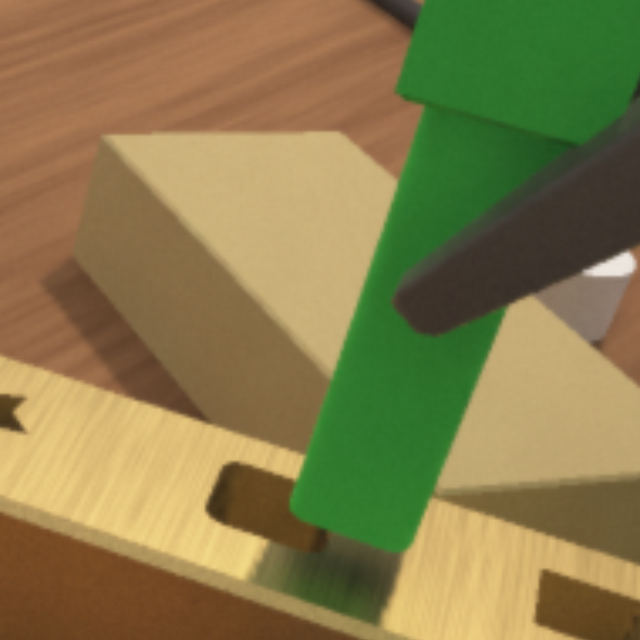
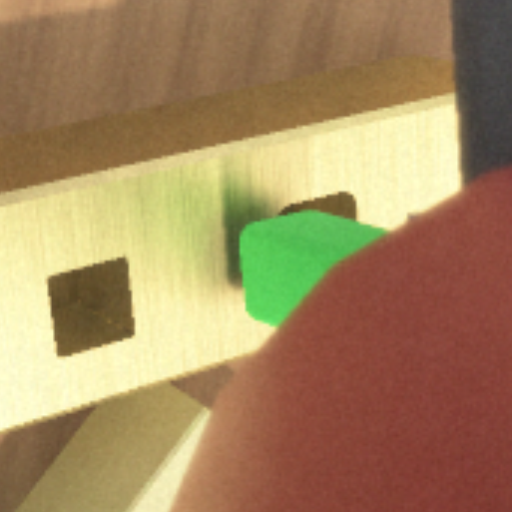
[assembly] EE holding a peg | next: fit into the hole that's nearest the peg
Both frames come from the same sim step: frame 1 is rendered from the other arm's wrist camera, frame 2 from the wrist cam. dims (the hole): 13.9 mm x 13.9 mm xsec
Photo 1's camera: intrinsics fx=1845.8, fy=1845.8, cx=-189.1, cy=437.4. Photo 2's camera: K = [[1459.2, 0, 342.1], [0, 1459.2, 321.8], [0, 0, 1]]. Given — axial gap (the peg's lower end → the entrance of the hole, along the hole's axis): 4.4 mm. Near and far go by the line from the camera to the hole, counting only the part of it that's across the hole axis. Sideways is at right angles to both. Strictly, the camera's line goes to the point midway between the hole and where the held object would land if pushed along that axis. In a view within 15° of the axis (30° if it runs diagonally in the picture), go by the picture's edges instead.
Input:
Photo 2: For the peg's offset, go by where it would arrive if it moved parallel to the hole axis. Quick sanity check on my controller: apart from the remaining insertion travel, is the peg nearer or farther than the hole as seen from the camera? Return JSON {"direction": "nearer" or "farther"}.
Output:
{"direction": "nearer"}
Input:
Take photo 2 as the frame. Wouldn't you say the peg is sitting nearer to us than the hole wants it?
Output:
Yes
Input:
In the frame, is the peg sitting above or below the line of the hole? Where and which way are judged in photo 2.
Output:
Below
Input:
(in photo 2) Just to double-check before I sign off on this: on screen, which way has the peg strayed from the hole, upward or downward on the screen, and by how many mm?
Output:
Downward, 4 mm
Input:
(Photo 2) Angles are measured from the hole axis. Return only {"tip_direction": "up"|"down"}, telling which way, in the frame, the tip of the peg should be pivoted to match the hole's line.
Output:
{"tip_direction": "up"}
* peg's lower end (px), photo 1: (358, 500)
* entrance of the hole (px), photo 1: (272, 506)
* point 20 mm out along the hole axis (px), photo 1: (323, 357)
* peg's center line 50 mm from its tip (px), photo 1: (507, 99)
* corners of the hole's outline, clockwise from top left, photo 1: (226, 456), (342, 495), (322, 558), (200, 516)
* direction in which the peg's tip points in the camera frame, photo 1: [-0.10, 0.78, 0.62]
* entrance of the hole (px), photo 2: (318, 245)
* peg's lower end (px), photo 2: (284, 265)
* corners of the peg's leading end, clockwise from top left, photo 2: (237, 225), (322, 207), (329, 302), (246, 324)
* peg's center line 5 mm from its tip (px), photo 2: (305, 271)
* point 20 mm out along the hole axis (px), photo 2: (405, 282)
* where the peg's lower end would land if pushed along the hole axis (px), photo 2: (267, 257)
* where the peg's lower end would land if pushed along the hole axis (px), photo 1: (346, 532)
